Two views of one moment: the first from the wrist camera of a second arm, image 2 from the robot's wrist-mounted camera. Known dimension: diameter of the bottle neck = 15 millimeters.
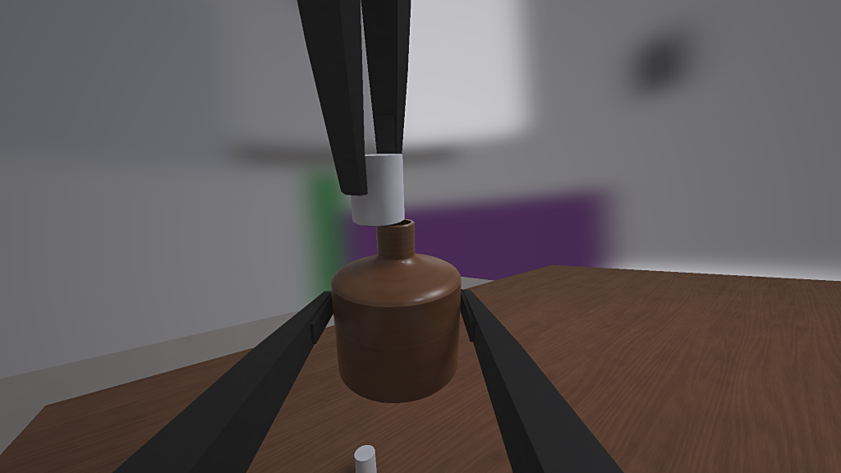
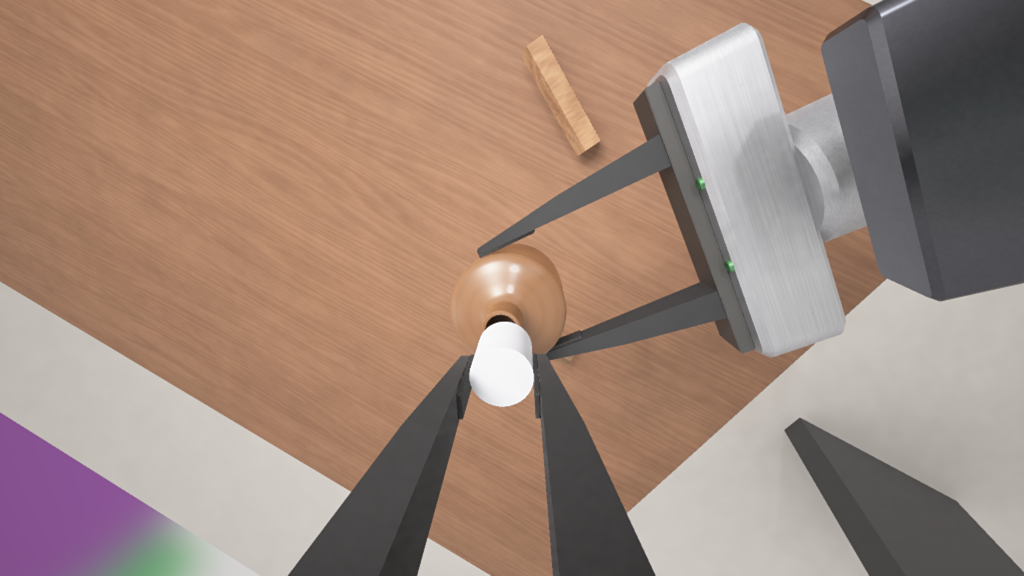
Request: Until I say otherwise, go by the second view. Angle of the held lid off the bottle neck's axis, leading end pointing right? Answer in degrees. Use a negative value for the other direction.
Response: -3

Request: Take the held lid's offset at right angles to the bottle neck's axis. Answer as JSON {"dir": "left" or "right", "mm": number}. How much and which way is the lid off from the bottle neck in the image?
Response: {"dir": "right", "mm": 3.3}

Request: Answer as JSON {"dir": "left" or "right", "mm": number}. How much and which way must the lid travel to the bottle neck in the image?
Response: {"dir": "left", "mm": 3.3}

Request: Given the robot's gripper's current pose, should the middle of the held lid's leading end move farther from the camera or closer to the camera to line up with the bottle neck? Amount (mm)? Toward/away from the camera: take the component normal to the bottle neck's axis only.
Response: closer, 5.8 mm

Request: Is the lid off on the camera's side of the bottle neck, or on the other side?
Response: the other side

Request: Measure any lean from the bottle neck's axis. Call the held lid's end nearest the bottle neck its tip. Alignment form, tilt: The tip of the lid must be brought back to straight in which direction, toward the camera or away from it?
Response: The tip must be brought back 2° toward the camera.
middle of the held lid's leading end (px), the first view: [378, 219]
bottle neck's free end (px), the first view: [395, 222]
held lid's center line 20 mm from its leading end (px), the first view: [375, 167]
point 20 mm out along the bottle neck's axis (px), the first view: [393, 169]
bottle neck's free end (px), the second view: [501, 330]
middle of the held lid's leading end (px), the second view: [505, 346]
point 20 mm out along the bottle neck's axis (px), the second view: [493, 352]
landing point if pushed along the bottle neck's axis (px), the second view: [505, 345]
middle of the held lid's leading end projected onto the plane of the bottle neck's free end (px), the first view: [379, 221]
